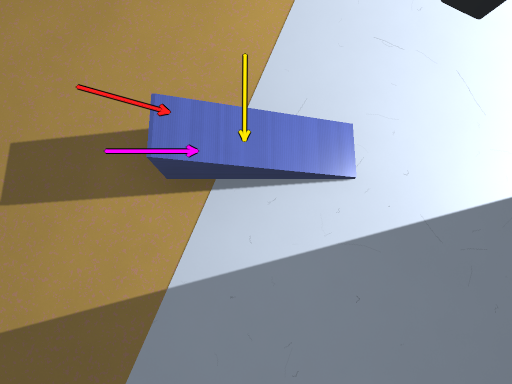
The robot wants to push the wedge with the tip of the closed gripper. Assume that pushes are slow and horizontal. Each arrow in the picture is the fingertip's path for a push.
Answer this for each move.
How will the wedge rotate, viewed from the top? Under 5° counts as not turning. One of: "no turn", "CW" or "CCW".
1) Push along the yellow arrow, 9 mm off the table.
CW
